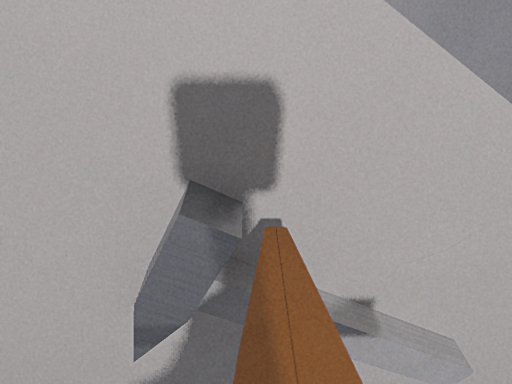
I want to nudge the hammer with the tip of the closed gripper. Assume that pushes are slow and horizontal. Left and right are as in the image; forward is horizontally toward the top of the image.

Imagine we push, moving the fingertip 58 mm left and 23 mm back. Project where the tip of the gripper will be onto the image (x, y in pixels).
(134, 276)

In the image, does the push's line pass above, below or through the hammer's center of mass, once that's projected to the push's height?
Above it

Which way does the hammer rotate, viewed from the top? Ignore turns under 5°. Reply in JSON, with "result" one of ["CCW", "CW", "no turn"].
{"result": "CCW"}

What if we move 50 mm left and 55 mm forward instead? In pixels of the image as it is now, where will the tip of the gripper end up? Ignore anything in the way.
(107, 84)

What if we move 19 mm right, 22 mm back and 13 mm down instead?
(312, 251)

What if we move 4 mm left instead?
(264, 232)
